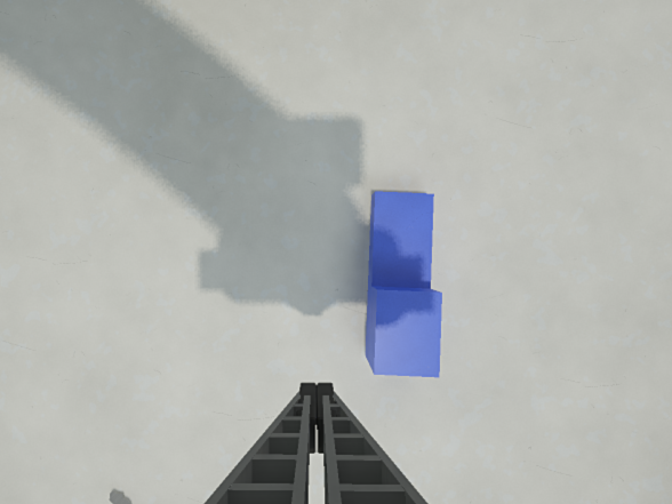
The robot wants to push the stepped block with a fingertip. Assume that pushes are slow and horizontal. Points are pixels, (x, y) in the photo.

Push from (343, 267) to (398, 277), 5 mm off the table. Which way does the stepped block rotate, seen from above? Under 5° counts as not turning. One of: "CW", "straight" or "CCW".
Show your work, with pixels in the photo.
In the photo, it goes mostly right.
The center of mass is at (400, 295). Projected to the push's height, it's at (396, 293).
The push's line passes above the center of mass.
Pushing right, above the center of mass, turns it clockwise.
Answer: CW
